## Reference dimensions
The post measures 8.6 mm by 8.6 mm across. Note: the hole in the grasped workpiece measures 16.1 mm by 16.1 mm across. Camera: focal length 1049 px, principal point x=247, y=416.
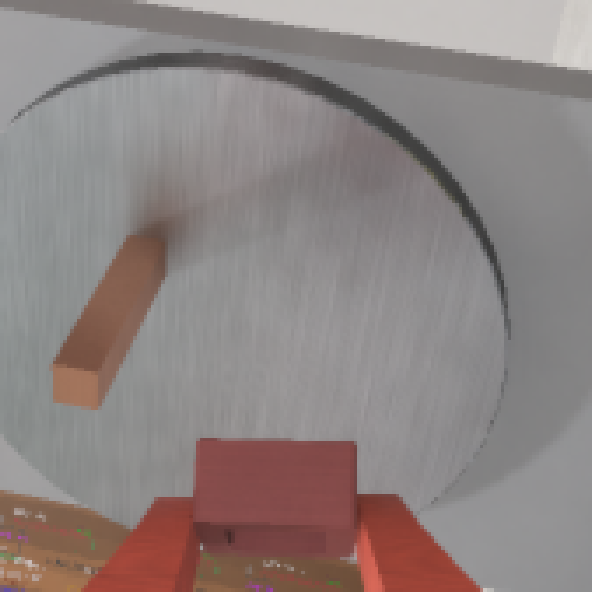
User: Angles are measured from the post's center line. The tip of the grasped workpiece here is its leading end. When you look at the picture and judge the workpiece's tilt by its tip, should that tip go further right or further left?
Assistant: The tip should go further right.
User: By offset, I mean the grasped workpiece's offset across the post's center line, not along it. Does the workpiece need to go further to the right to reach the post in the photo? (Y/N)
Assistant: N
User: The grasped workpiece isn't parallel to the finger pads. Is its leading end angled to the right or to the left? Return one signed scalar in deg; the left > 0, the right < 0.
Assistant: -3.1
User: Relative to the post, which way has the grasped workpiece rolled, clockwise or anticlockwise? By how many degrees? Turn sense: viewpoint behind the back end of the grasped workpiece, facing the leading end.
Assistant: Anticlockwise, 4.4°
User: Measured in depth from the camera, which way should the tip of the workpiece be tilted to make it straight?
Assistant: Away from the camera
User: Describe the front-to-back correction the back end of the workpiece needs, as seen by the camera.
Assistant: Leaning toward the camera
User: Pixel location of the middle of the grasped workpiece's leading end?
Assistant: x=279, y=462
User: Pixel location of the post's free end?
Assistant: x=75, y=387
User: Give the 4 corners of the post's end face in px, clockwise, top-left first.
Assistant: x=51, y=364, x=97, y=373, x=98, y=410, x=53, y=401
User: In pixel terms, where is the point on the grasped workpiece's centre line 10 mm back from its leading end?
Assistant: x=277, y=520
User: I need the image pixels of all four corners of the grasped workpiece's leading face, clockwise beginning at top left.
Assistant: x=195, y=437, x=358, y=441, x=353, y=484, x=211, y=480
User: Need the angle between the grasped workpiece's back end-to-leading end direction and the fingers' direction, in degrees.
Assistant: 60.1°
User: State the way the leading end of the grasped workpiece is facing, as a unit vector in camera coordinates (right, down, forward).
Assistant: [0.04, -0.95, 0.32]
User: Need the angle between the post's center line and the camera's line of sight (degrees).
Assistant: 42.1°
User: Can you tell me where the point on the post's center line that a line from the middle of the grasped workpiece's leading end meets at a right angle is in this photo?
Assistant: x=56, y=421
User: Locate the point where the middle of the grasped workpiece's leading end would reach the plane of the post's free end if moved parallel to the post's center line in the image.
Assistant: x=289, y=425
